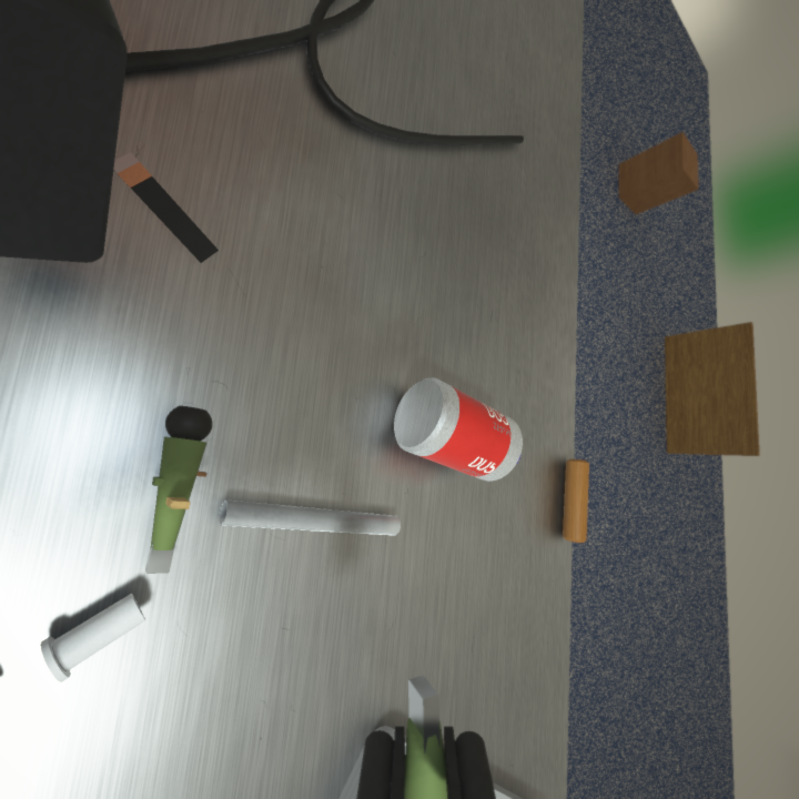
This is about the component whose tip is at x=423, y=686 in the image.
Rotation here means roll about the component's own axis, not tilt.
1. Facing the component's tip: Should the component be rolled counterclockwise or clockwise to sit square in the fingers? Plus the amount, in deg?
Clockwise, 26°
